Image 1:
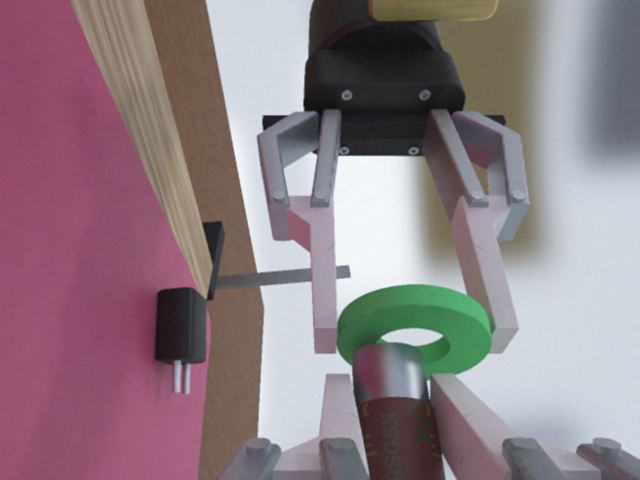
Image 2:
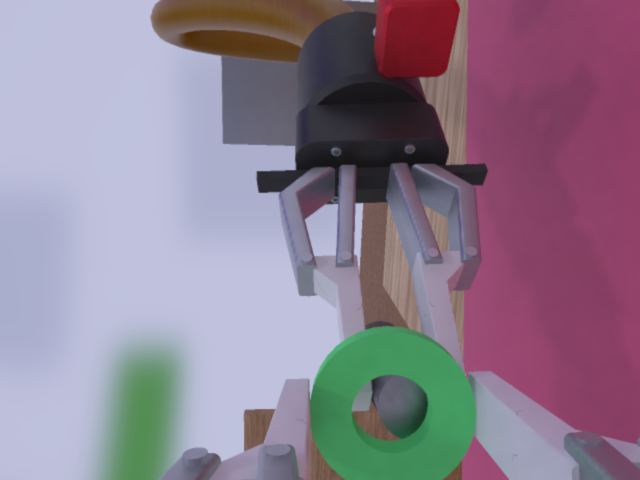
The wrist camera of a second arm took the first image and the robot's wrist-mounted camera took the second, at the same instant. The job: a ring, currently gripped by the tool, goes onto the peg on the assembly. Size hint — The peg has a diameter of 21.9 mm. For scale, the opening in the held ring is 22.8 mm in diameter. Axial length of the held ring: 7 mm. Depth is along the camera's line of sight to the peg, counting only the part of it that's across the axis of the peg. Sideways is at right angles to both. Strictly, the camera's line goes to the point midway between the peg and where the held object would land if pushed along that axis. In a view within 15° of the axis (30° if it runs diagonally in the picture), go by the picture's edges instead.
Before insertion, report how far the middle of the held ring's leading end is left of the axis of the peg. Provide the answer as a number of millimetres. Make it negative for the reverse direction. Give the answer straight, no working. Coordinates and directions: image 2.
6.4

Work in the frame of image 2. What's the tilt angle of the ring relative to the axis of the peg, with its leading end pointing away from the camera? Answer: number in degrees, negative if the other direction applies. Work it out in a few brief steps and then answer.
Leading end at [389, 403]
10 mm back along its center line: [392, 418]
If it were straight, that would be at [395, 416]
The difference has a component of 0.7 px away from the camera
At about 3.61 px/mm, that's 0.7 / 3.61 = 0.2 mm
Its tail end leans asin(0.2 / 10) = 1° that way, so its leading end points toward the camera
Answer: -1

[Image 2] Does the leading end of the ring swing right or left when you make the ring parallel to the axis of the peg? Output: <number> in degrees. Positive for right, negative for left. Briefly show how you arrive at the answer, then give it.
Leading end at [389, 403]
10 mm back along its center line: [392, 418]
If it were straight, that would be at [395, 416]
The difference has a component of 3.1 px left
At about 3.61 px/mm, that's 3.1 / 3.61 = 0.9 mm
Its tail end leans asin(0.9 / 10) = 5° that way, so its leading end points right
Answer: -5

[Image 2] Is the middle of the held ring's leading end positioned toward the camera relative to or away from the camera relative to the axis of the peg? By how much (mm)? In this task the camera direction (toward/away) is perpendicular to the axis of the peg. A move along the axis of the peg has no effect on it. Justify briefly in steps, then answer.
Image 2: leading end at [389, 403], peg at [414, 405]
Image 1: leading end at [412, 348], peg at [386, 358]
Let g be the gap along the axis, d the offset away from image 2's camera, and s the offset to the right in image 2
s ≈ -6.4 mm
In image 2 it looks -3.8 mm out along the axis: 0.39 g + 0.92 d + 0.05 s = -3.8
In image 1 it looks 2.5 mm out along the axis: 0.91 g - 0.34 d + 0.23 s = 2.5
Solving: g = 2.5 mm, d = -4.9 mm
Answer: toward, 4.9 mm
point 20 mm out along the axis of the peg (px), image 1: [381, 301]
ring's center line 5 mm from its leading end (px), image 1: [411, 333]
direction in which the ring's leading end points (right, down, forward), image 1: [-0.07, 0.73, -0.68]
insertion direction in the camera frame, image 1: [0.00, 0.77, -0.64]
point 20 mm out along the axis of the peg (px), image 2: [430, 433]
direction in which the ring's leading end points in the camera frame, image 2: [0.05, -0.04, 1.00]
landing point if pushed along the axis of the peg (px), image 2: [388, 400]
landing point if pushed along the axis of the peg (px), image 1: [413, 355]

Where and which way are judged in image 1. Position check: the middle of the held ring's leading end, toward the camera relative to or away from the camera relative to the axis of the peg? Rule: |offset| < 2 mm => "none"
none
